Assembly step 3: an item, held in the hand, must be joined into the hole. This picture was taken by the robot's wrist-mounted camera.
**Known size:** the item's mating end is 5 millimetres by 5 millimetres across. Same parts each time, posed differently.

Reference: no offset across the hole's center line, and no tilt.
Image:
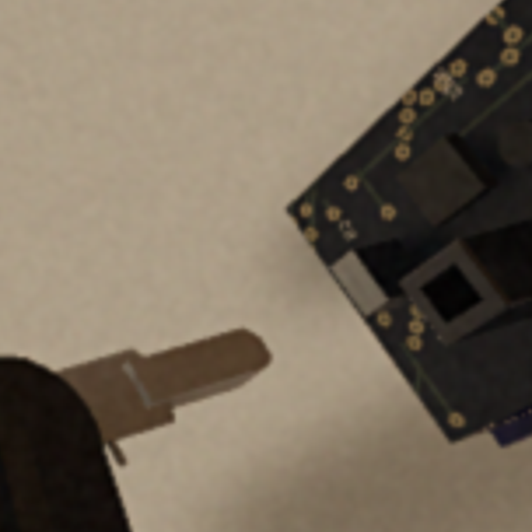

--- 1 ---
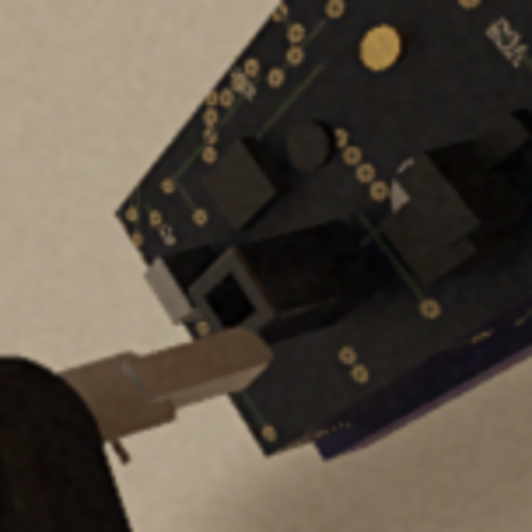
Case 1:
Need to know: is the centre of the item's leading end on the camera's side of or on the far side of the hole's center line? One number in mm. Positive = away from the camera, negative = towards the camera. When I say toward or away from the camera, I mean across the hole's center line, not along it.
-2
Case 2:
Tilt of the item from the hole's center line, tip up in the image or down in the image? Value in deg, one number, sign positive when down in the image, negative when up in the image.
0
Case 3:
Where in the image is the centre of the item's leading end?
[259, 352]
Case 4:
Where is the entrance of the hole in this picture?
[229, 303]
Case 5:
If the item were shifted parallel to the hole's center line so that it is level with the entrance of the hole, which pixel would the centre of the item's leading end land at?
[260, 352]

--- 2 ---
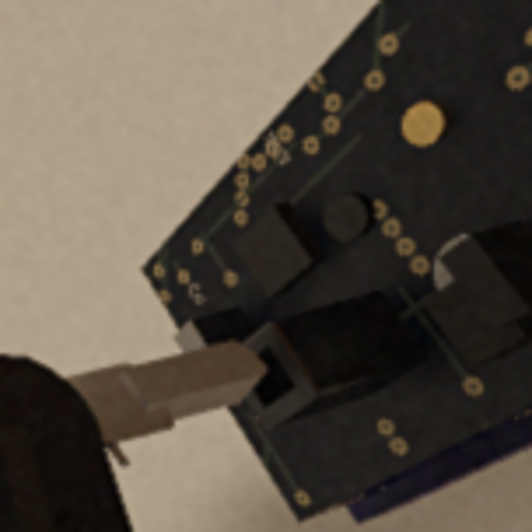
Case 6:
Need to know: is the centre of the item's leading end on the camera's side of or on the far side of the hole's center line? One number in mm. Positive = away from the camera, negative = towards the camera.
0
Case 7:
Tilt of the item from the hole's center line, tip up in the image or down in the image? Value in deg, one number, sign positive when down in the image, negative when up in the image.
+2
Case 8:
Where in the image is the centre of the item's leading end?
[253, 367]
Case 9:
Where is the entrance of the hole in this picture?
[266, 377]
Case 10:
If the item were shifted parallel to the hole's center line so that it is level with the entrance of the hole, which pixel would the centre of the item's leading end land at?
[258, 366]

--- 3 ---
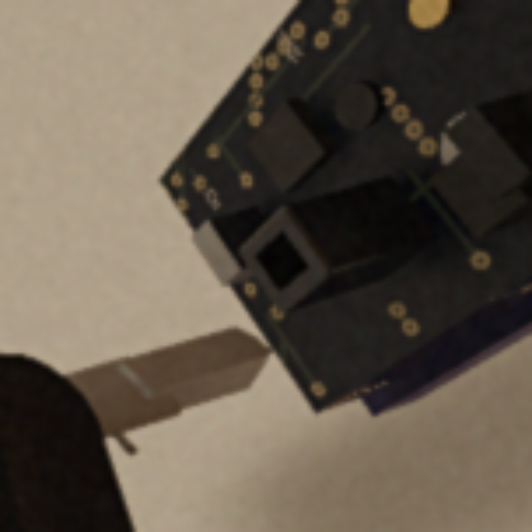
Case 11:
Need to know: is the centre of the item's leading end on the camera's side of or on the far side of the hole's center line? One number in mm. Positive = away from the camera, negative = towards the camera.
-3
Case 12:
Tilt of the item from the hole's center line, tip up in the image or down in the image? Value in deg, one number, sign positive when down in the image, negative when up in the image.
+1
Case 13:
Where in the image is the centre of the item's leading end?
[259, 352]
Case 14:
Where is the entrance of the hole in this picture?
[281, 261]
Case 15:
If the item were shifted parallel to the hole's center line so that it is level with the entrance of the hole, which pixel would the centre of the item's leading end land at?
[328, 329]
